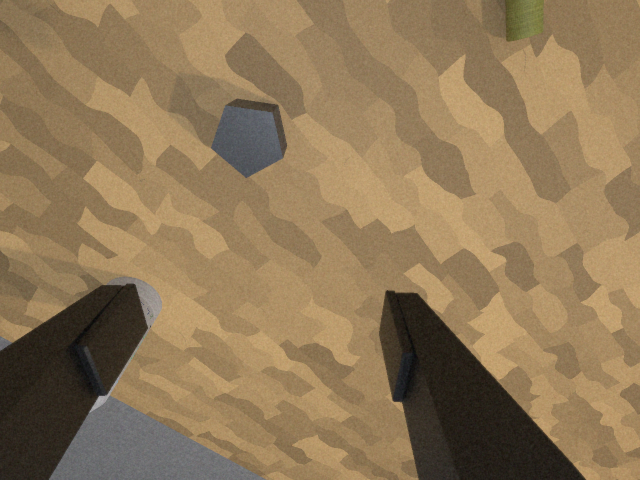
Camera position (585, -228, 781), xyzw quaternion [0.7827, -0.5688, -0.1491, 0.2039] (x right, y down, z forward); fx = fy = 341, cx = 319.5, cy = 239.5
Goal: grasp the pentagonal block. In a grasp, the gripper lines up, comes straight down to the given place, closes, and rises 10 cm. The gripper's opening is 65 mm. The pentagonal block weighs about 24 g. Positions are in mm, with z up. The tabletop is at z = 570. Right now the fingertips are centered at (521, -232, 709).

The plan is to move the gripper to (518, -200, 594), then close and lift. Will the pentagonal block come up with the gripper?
Yes
